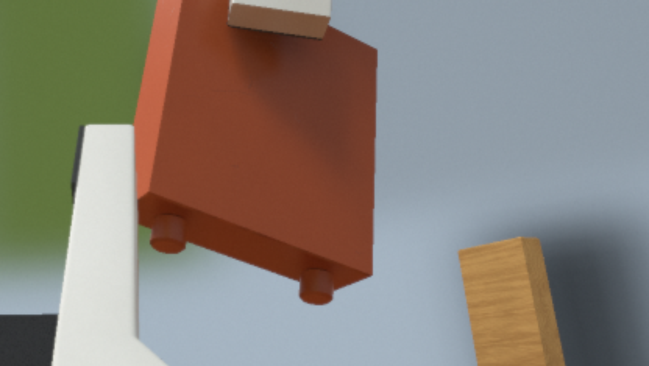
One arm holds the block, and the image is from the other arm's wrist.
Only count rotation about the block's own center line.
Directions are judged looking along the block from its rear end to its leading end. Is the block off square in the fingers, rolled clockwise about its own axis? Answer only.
No
